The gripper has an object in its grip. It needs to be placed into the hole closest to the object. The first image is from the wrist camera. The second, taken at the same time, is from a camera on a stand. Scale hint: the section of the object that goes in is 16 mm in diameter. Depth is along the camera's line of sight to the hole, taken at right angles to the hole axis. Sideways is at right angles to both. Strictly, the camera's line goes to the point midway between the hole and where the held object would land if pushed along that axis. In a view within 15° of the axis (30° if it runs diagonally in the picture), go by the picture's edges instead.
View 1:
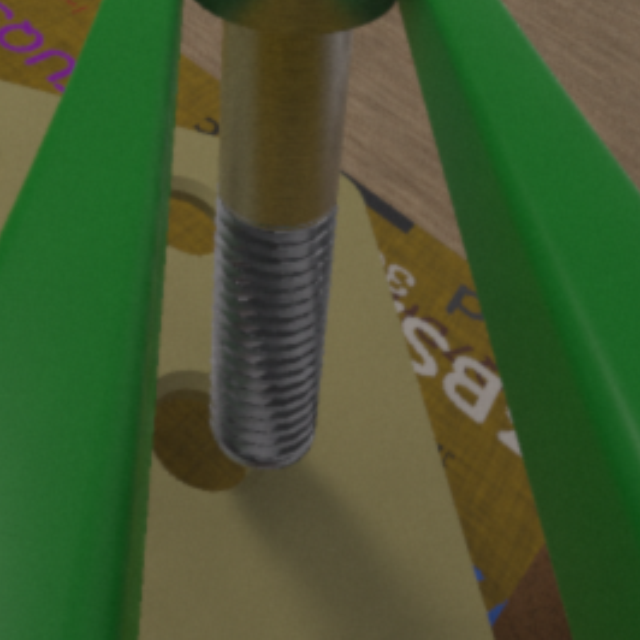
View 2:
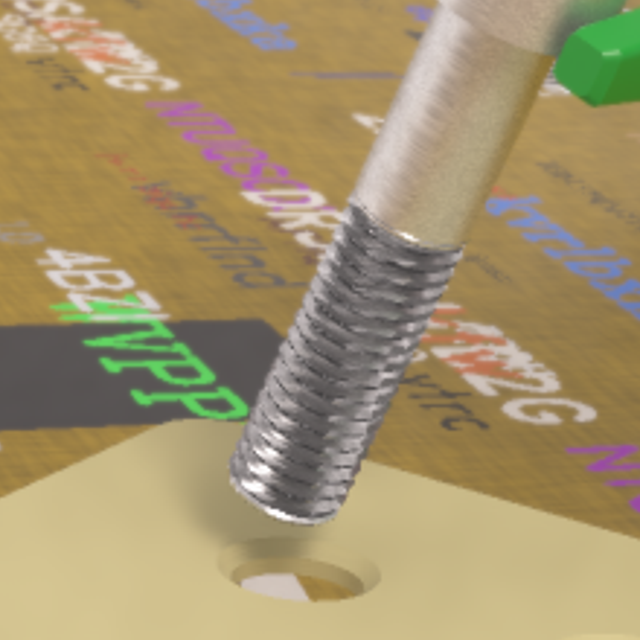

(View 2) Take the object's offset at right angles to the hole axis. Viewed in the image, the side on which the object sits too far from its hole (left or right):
Left

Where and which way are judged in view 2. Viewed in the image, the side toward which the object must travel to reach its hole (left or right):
Right

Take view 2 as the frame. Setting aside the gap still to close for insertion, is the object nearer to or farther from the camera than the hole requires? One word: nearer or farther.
farther

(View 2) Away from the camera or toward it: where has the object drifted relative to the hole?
Away from it

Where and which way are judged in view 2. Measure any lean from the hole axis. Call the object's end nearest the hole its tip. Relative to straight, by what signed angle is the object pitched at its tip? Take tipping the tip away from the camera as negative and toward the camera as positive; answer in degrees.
-11°

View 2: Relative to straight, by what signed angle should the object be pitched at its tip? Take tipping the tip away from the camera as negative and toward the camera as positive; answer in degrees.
+11°

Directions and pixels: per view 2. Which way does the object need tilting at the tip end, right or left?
Right

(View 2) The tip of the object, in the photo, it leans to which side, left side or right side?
left

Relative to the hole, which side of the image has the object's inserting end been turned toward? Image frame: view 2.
Left
